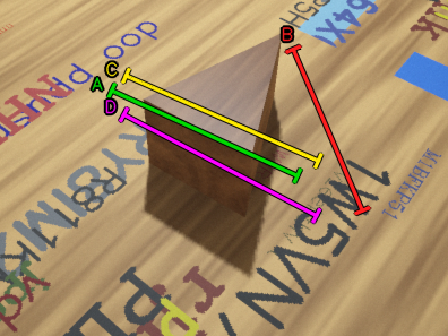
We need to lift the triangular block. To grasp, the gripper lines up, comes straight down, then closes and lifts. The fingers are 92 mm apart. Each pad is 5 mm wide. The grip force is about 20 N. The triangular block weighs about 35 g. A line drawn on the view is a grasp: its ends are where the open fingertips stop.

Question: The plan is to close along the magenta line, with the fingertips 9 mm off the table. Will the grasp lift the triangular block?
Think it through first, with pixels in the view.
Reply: Open fingertips: [123, 114] and [316, 215]
Way in: clear.
The fingers overlap it by 29 mm from their tips.
Width at the pads: 42 mm
Once gripped, the pads press on it about 20° from head-on.
Weight: about 35 g
Center of mass: [225, 125], 12 mm horizontally from the middle of where it's gripped
The pads can hold that.
Answer: Yes
